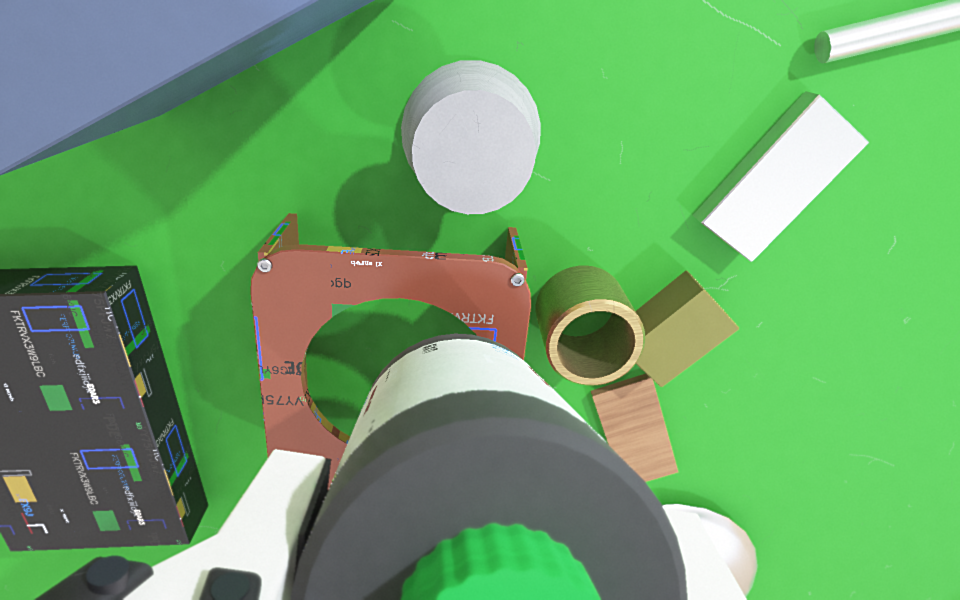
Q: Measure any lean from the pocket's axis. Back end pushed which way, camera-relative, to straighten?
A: Away from the camera.
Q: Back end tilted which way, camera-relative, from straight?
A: Toward the camera.
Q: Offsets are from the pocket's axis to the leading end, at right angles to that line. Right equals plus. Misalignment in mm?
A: 19.8 mm
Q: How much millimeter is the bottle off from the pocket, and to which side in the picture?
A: 19.8 mm to the right
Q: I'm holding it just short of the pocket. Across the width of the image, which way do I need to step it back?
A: To the left.
